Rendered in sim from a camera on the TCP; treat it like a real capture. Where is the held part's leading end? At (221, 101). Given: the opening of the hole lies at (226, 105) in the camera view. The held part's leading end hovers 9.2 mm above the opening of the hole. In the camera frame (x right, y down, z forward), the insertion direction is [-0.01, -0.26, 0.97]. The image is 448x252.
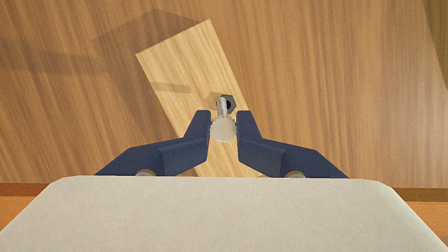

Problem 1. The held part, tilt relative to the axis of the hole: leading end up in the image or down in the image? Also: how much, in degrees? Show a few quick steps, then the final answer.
Leading end at (221, 101)
30 mm back along its center line: (223, 125)
If it were straight, that would be at (221, 112)
The difference has a component of 13.4 px down in the image
At about 2.21 px/mm, that's 13.4 / 2.21 = 6.1 mm
Its rear end leans asin(6.1 / 30) = 12° that way, so its leading end points up in the image
Answer: Up, 12°

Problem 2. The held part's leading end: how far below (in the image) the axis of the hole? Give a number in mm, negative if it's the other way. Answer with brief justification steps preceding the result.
Leading end at (221, 101), hole at (226, 105)
Gap along the axis ≈ 9.2 mm
Pushed straight in, it lands at (221, 98)
Its miss has a component of 6.3 px up in the image
Scale that way ≈ 1.67 px/mm
Offset = 6.3 / 1.67 = 3.8 mm
Answer: -3.8

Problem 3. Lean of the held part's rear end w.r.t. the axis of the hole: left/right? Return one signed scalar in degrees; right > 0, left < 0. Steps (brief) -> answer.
Leading end at (221, 101)
30 mm back along its center line: (223, 125)
If it were straight, that would be at (221, 112)
The difference has a component of 1.3 px right
At about 2.27 px/mm, that's 1.3 / 2.27 = 0.6 mm
Its rear end leans asin(0.6 / 30) = 1° that way, so its leading end points left
Answer: +1
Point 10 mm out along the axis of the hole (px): (226, 108)
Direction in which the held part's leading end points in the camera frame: [-0.03, -0.45, 0.89]
